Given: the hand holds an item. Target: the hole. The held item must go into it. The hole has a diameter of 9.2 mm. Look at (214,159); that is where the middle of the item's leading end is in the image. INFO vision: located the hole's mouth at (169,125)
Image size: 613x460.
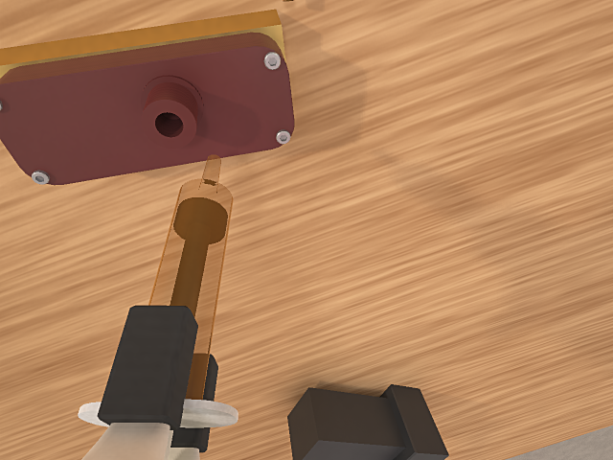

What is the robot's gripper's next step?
Swing the item's back end 6.7° to the right and 12.8° nearer to the camera, pivoting on its tip. Move the item 15 mm to the left and 3 mm nearer to the camera. Then slide it straight in.
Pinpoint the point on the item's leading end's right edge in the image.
(221,161)
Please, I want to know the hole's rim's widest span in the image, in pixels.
29
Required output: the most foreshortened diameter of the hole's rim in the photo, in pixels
24
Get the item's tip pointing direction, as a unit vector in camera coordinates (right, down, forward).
[0.00, -0.79, 0.61]
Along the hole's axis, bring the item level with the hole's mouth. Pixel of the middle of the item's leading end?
(214,139)
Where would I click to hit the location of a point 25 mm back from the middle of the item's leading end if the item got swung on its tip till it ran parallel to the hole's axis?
(214,206)
